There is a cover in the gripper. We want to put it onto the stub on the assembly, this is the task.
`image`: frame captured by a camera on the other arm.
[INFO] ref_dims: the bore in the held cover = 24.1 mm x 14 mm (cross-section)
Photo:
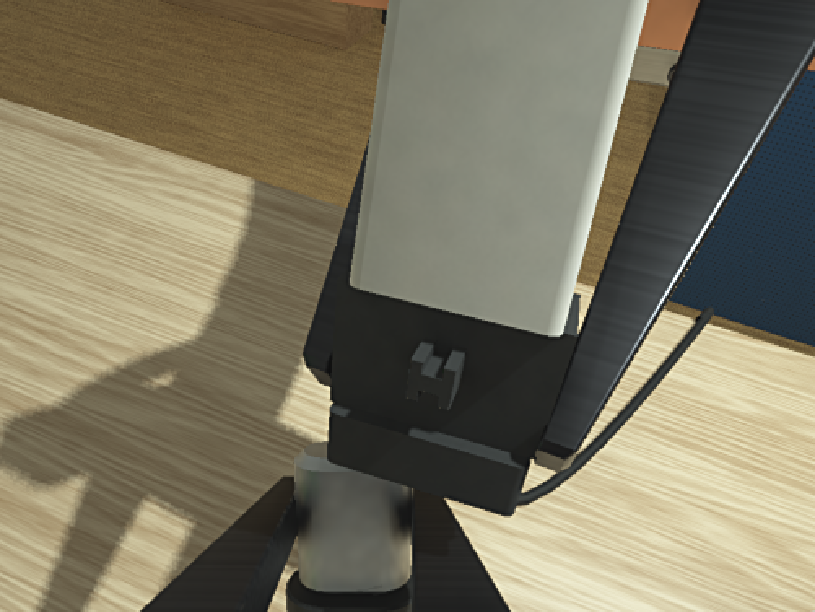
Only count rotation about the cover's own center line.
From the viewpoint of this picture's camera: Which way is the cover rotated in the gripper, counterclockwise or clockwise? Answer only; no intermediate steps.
Counterclockwise

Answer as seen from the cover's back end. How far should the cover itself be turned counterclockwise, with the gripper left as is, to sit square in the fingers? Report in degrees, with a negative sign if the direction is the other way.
-7

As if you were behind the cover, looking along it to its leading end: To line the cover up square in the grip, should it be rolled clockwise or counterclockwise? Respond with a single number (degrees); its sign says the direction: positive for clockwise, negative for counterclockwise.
+7

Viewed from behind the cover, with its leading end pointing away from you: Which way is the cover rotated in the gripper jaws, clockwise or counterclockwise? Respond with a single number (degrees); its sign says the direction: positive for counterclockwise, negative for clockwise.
+7
